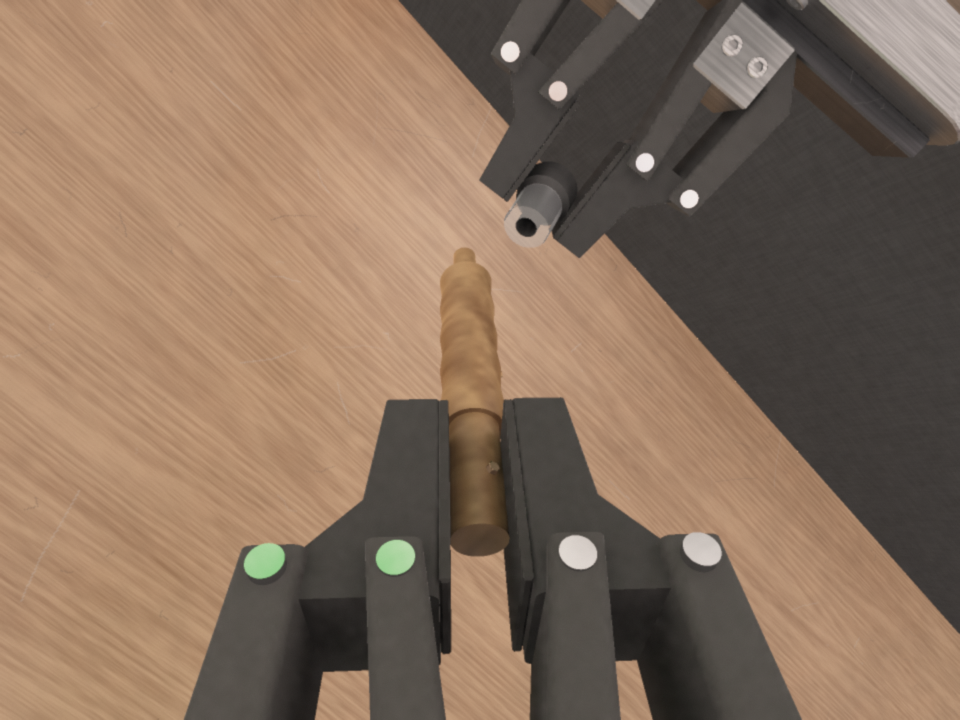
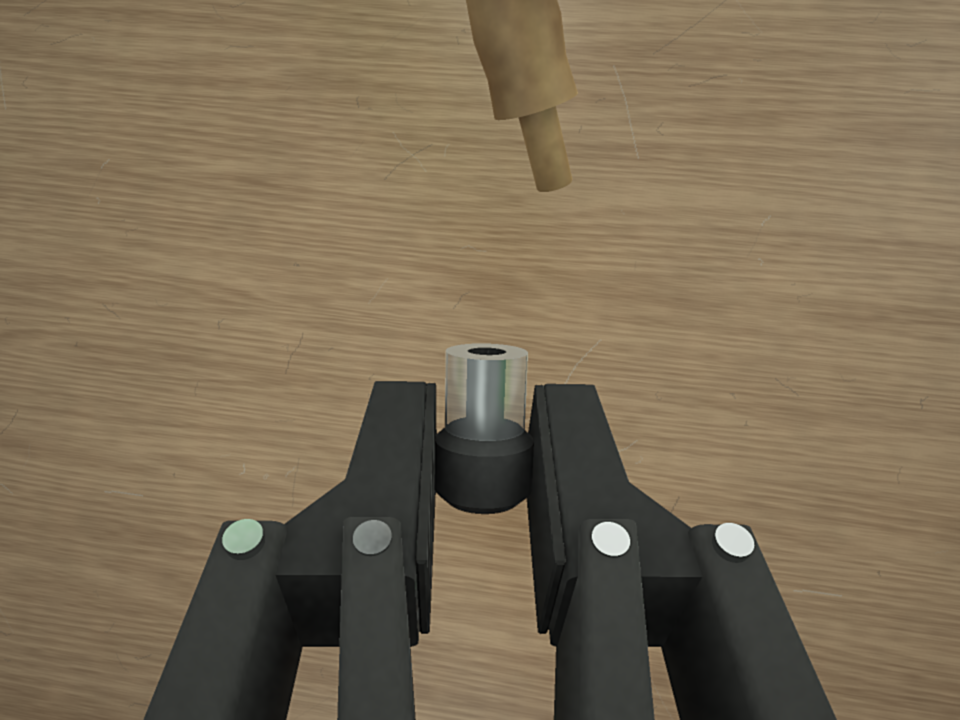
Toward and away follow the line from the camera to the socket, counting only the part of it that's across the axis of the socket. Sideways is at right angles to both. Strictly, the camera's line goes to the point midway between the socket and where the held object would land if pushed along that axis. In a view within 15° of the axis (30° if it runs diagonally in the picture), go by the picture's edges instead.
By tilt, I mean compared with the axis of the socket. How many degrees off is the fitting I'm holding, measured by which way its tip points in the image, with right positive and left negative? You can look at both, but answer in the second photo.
17°

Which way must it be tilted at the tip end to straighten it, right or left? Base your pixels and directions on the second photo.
left

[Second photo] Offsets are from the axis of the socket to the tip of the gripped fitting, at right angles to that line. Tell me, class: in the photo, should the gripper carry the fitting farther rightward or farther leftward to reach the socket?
It should carry it farther leftward.

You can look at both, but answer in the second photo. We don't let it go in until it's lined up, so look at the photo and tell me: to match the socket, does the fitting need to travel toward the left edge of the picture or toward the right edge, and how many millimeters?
Toward the left edge, 9.0 mm

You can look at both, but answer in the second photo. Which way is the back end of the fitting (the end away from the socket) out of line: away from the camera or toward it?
Toward it

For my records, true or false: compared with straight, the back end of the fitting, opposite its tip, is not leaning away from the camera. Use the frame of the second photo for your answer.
True
